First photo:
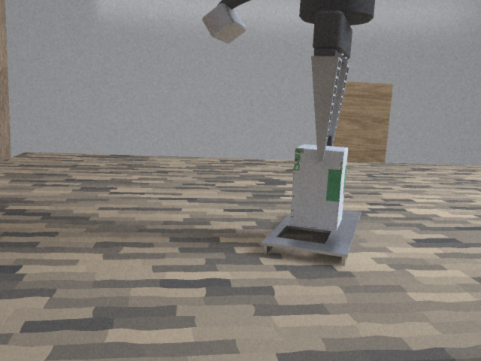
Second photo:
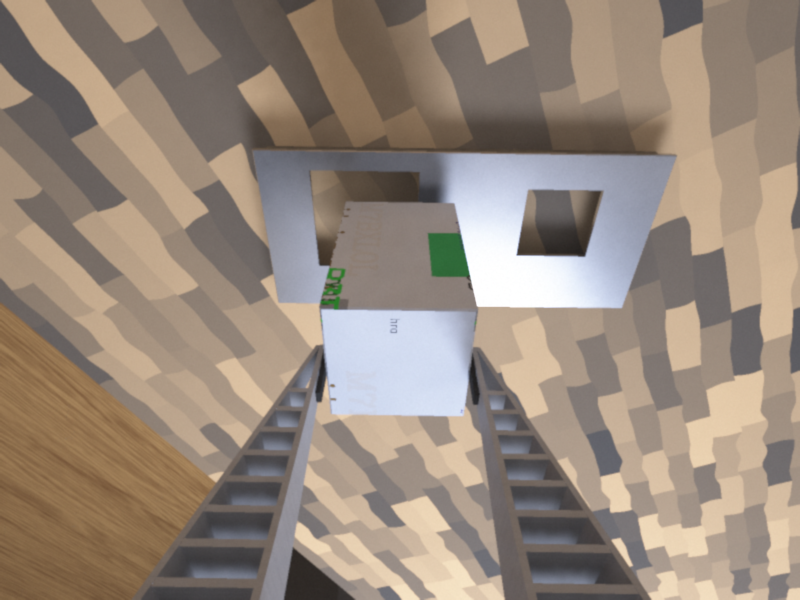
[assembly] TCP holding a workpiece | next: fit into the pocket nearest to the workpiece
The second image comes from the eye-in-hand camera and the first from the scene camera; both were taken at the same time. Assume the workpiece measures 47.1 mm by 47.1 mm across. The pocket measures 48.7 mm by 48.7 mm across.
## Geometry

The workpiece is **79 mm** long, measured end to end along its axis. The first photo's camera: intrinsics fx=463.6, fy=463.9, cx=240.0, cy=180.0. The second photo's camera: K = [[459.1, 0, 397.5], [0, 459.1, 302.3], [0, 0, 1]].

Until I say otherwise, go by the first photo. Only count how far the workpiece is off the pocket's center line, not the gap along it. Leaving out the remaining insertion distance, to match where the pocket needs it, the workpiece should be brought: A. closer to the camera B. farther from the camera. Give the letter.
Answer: A

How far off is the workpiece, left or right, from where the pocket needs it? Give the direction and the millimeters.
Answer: 11.4 mm right

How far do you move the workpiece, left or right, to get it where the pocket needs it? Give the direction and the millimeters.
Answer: 11.4 mm left

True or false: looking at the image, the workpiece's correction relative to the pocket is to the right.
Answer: False
